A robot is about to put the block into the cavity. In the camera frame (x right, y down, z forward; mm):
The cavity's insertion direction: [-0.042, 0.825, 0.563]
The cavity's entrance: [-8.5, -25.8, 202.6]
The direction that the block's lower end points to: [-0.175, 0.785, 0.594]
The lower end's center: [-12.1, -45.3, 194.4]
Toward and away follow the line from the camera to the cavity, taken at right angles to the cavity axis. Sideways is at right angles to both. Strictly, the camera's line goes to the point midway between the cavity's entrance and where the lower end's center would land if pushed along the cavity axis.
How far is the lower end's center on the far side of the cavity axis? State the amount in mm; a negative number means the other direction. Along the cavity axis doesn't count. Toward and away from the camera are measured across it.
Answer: 4.3

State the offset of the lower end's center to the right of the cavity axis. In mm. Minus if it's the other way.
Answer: -4.3

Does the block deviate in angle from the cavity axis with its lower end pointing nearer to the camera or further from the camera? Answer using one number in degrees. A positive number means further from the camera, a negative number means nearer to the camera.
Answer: 3

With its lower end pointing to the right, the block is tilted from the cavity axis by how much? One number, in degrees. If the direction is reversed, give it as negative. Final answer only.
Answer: -8
